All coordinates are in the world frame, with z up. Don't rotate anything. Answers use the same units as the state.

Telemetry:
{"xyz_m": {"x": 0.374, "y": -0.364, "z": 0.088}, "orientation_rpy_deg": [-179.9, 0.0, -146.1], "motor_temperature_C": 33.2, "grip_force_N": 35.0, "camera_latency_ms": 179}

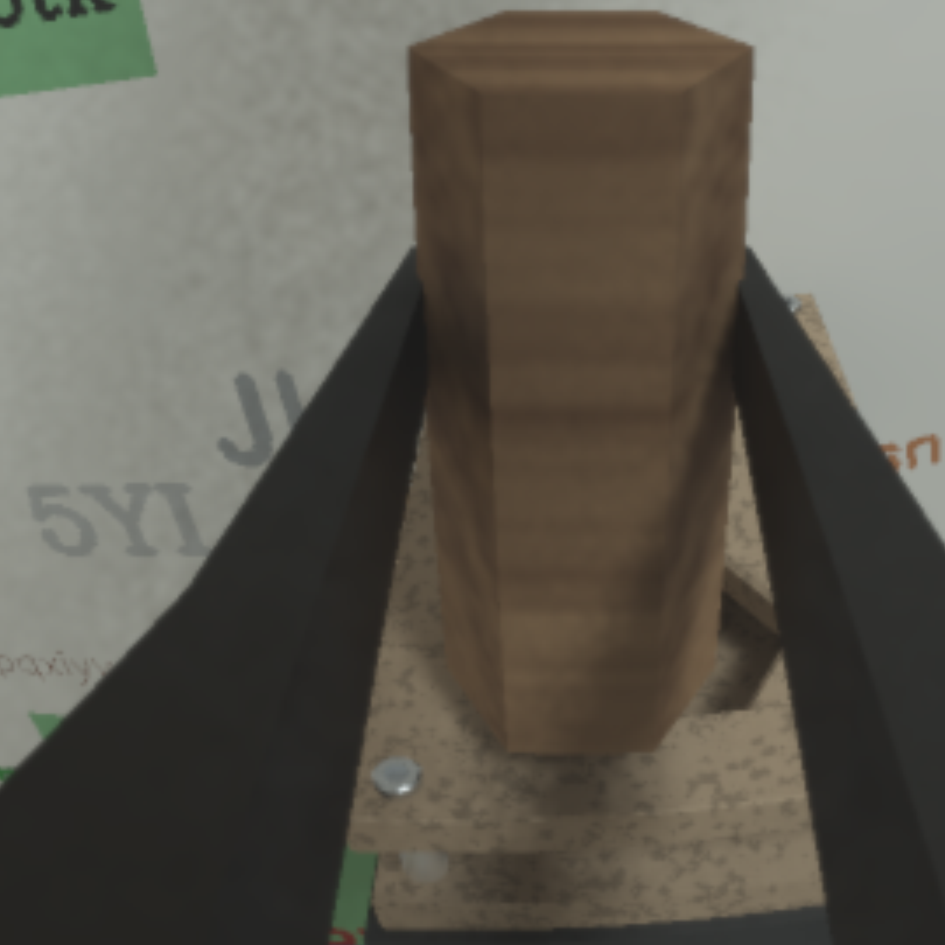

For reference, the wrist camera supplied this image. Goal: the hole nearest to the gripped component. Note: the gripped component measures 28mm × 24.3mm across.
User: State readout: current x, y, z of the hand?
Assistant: {"x": 0.374, "y": -0.364, "z": 0.088}

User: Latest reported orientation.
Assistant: [-179.9, 0.0, -146.1]
